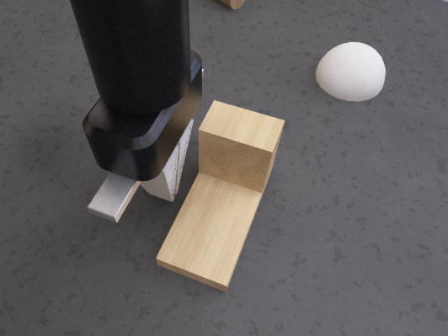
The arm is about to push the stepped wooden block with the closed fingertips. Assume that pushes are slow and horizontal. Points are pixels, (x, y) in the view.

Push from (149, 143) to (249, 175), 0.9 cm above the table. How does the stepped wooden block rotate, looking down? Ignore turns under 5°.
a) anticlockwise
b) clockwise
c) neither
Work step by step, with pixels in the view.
In the view, it goes mostly right.
The center of mass is at (229, 178). Projected to the push's height, it's at (228, 187).
The push's line passes above the center of mass.
Pushing right, above the center of mass, turns it clockwise.
Answer: b
